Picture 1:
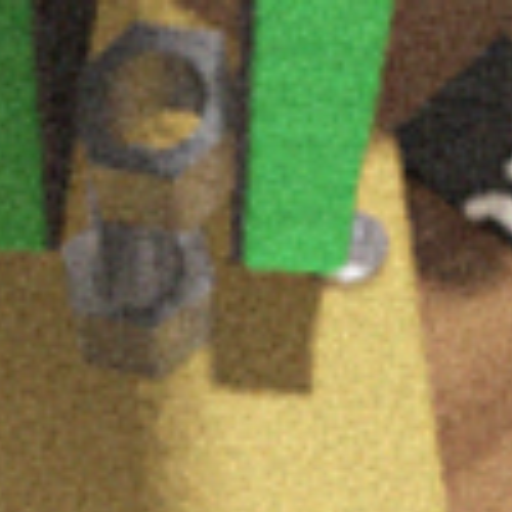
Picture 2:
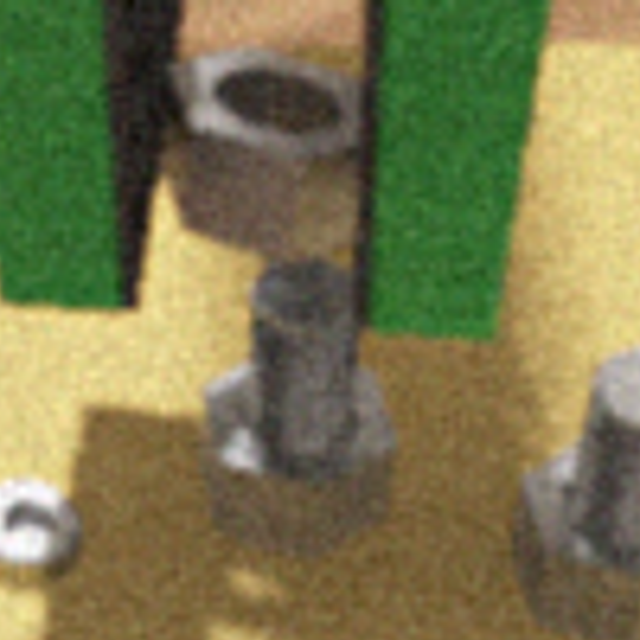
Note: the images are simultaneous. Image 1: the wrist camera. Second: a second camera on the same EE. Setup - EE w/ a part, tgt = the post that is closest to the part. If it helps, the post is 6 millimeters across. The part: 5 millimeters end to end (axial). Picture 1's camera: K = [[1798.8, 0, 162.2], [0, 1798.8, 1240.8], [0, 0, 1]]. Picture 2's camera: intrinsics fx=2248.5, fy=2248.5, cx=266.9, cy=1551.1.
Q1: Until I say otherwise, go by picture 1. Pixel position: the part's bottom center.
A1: [167, 159]
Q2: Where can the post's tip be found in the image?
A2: [130, 177]
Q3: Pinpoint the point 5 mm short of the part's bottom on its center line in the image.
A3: [154, 101]
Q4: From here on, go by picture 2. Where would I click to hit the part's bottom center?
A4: [261, 210]
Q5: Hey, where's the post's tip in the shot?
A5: [307, 291]
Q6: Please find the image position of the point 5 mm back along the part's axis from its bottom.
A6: [277, 102]
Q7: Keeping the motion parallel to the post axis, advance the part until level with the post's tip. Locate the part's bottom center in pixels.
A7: [259, 265]
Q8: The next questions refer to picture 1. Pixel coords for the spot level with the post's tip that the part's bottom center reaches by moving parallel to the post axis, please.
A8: [169, 197]
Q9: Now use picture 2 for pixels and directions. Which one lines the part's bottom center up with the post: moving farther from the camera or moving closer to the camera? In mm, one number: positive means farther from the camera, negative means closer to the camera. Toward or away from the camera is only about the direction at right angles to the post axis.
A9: -1.7
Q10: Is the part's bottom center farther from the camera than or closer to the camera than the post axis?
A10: Farther
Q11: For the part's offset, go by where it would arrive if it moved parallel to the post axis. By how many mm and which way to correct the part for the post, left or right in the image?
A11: 2.6 mm right
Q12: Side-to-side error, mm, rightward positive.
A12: -2.6 mm
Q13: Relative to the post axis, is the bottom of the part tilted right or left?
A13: Left
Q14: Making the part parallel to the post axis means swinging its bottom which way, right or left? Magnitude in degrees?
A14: Right, 5°
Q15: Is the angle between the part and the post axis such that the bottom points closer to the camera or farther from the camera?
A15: Closer
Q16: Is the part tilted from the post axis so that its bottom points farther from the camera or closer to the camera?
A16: Closer
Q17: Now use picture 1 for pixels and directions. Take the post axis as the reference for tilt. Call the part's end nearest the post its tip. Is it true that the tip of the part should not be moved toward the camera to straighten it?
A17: No
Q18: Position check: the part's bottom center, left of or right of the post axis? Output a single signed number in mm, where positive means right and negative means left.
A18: +2.4
